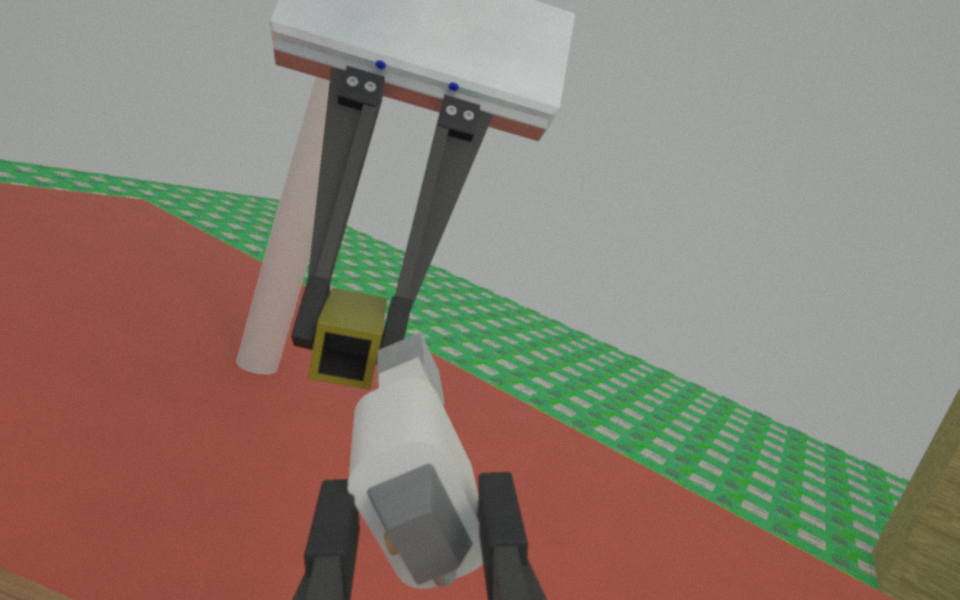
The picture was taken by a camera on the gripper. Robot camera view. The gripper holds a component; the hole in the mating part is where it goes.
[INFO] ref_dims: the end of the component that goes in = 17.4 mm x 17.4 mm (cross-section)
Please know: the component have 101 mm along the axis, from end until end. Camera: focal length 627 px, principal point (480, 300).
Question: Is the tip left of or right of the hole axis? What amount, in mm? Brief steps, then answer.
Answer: Tip at (408, 359), hole at (344, 356)
Gap along the axis ≈ 2.5 mm
Pushed straight in, it lands at (408, 356)
Its miss has a component of 63.4 px right
Scale that way ≈ 2.64 px/mm
Offset = 63.4 / 2.64 = 24.0 mm
So: Right, 24.0 mm

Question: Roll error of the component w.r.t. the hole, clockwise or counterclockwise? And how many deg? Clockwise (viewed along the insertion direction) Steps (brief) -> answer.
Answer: Across its tip, its midline runs from (388, 367) to (428, 351)
Matched to the hole, that would run from (387, 356) to (429, 362)
So it's rolled about 35° counterclockwise
So: Counterclockwise, 35°

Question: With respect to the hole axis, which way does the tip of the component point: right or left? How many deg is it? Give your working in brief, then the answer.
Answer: Tip at (408, 359)
50 mm back along its center line: (414, 429)
If it were straight, that would be at (405, 427)
The difference has a component of 8.7 px right
At about 3.27 px/mm, that's 8.7 / 3.27 = 2.7 mm
Its back end leans asin(2.7 / 50) = 3° that way, so its tip points left
So: Left, 3°

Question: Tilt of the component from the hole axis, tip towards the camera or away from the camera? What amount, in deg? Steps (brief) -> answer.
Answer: Tip at (408, 359)
50 mm back along its center line: (414, 429)
If it were straight, that would be at (405, 427)
The difference has a component of 1.5 px away from the camera
At about 2.89 px/mm, that's 1.5 / 2.89 = 0.5 mm
Its back end leans asin(0.5 / 50) = 1° that way, so its tip points towards the camera
So: Towards, 1°

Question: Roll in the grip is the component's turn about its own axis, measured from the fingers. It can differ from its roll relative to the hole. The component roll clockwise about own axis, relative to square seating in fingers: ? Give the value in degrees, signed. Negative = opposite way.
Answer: -22
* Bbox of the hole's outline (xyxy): [317, 331, 371, 381]
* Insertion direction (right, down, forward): [-0.09, -0.33, 0.94]
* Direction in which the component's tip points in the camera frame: [-0.14, -0.34, 0.93]
